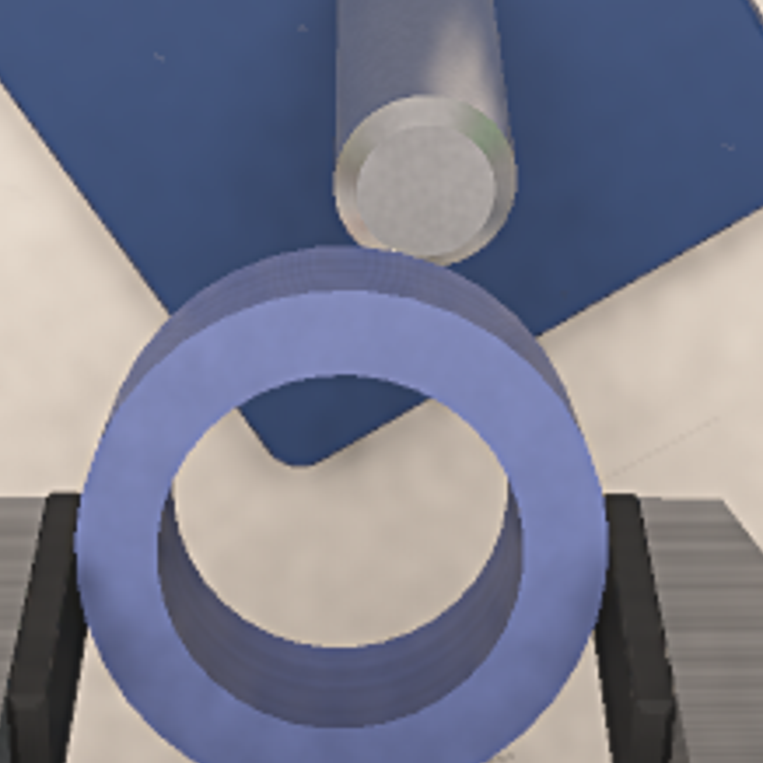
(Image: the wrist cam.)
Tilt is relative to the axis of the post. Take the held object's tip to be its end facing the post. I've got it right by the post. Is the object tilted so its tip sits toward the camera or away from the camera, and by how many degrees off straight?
Tip away from the camera, 14°
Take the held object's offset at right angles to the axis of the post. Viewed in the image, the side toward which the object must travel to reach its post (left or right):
Right
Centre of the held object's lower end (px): [339, 488]
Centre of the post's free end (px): [425, 191]
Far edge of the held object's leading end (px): [346, 716]
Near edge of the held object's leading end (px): [332, 245]
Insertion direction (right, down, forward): [0.08, -0.56, 0.82]
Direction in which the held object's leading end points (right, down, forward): [0.09, -0.35, 0.93]
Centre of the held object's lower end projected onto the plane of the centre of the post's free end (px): [343, 190]
